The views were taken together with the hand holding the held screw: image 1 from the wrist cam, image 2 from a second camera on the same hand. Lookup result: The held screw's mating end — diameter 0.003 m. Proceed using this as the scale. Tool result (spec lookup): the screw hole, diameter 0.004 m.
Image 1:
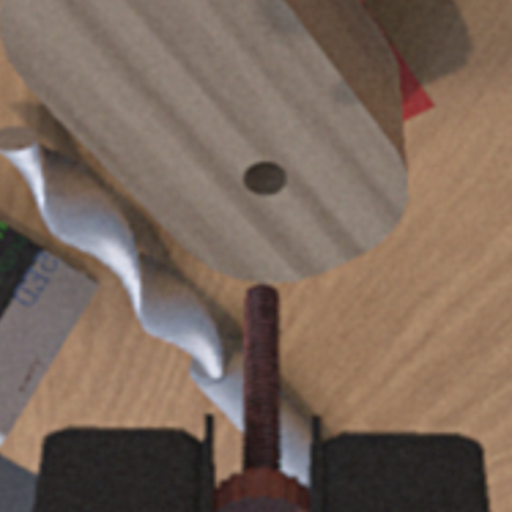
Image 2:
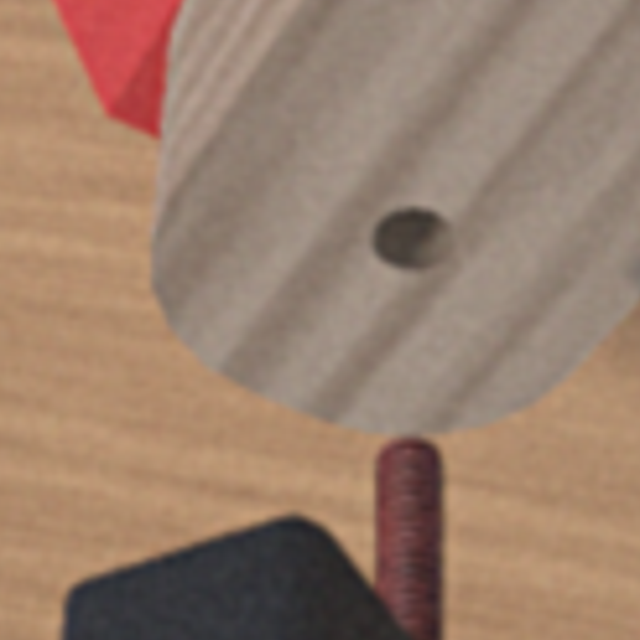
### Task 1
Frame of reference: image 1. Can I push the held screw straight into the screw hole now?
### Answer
Yes. It's lined up and straight, so slide it straight in.
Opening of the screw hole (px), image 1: x=265, y=178
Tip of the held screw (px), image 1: x=262, y=295
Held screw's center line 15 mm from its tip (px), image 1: x=261, y=441
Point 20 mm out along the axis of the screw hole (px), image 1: x=263, y=349
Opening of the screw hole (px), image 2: x=413, y=239
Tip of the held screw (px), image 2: x=409, y=457
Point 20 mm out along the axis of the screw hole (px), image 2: x=412, y=562
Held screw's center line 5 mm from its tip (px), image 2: x=409, y=544
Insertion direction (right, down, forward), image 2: [0.02, -0.78, 0.62]
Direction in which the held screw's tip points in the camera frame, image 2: [0.02, -0.79, 0.62]
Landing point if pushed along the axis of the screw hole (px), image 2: x=410, y=238
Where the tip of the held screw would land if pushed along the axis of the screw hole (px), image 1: x=263, y=179
